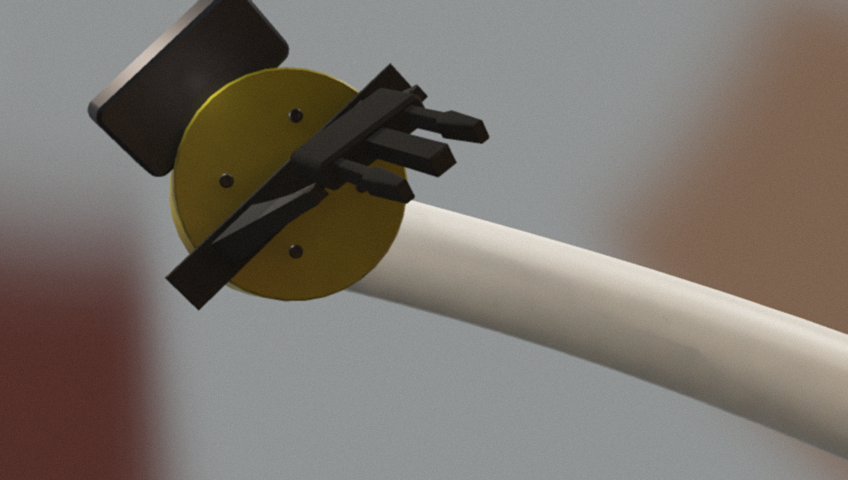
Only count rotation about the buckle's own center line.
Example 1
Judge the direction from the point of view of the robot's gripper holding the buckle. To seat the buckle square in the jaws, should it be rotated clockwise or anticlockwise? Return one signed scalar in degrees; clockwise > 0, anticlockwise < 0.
8
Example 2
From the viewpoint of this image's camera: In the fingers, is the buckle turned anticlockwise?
no
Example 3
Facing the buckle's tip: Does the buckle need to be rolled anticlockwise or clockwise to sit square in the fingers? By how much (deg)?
8° anticlockwise
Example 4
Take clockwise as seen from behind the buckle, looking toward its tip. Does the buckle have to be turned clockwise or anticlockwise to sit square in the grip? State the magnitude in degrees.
8° clockwise
